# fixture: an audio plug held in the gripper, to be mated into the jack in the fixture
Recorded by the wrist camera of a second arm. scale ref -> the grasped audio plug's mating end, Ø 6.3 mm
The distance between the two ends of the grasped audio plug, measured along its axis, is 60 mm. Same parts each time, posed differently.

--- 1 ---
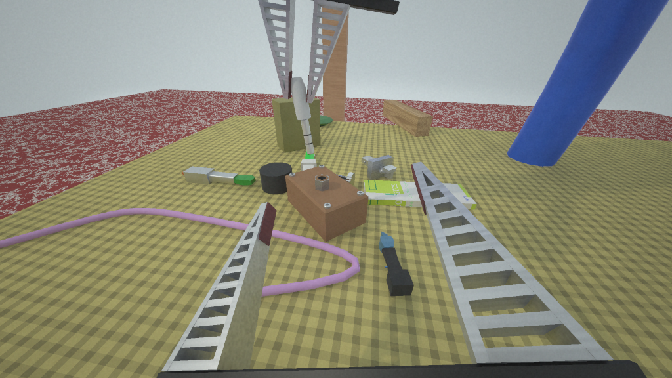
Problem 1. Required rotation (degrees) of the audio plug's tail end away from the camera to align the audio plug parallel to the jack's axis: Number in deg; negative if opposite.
-2.5
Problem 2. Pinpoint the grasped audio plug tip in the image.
(310, 153)
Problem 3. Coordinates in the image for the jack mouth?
(321, 177)

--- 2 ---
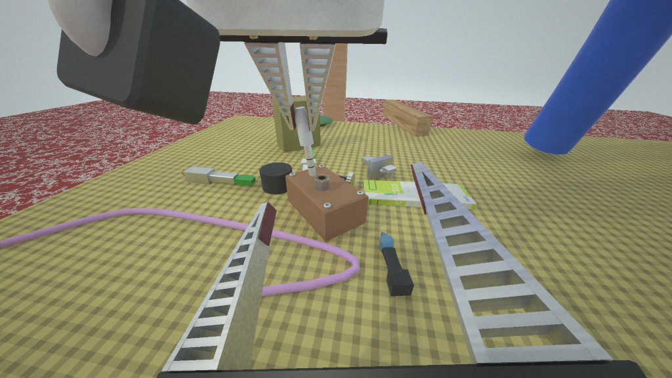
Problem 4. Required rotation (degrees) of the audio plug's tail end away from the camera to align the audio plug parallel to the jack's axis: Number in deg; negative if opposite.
-1.1
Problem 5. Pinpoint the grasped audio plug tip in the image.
(313, 175)
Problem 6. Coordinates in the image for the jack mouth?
(321, 177)
